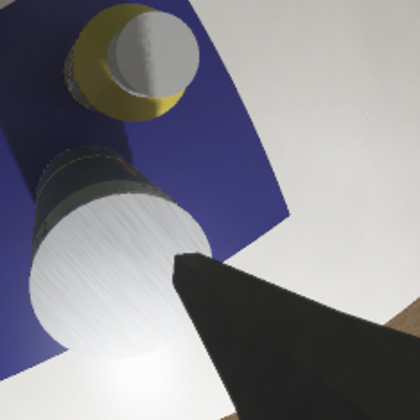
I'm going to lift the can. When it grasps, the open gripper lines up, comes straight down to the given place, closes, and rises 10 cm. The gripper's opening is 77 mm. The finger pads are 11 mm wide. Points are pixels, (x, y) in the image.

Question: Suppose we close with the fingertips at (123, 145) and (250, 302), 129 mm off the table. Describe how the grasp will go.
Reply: The fingers miss it, and close on air.
